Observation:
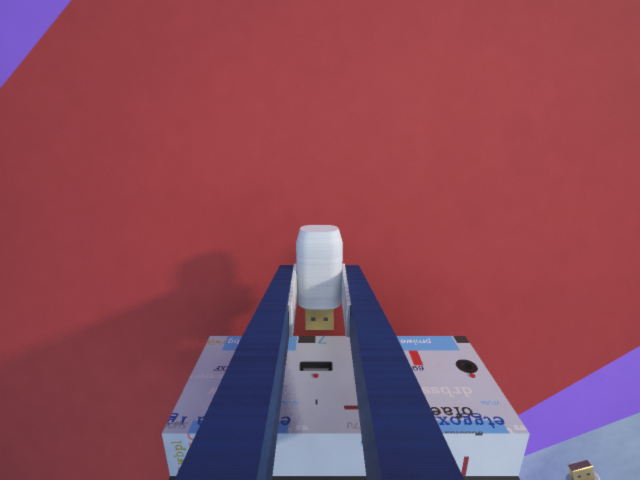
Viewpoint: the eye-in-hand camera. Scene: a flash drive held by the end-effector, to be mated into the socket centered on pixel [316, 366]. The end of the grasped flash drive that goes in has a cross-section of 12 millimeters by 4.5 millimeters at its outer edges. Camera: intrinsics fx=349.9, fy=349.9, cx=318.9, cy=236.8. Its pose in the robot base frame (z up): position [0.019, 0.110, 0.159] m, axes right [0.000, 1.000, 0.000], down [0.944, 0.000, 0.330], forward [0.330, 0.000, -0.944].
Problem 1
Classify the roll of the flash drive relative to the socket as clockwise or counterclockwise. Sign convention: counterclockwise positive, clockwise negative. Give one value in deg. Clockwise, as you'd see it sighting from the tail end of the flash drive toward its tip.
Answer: 0
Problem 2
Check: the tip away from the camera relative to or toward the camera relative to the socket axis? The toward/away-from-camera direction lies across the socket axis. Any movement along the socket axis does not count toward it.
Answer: Away
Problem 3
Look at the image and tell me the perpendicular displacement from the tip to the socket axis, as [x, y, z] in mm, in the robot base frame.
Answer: [0.0, -1.3, 20.5]
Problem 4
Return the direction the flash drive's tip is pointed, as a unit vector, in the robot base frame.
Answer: [1.00, 0.00, 0.00]
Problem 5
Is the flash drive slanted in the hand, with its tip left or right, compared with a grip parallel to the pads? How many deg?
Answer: 0 deg
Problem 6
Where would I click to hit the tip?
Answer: (319, 327)
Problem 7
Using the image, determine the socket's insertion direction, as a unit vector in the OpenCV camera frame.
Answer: [0.00, 0.94, 0.33]
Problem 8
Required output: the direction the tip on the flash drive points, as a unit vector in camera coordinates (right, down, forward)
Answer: [0.00, 0.94, 0.33]
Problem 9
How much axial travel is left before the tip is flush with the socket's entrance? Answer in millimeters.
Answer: 3.3 mm
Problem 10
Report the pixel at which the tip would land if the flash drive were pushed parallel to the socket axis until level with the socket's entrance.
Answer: (319, 334)
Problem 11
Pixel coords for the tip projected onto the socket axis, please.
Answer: (316, 358)
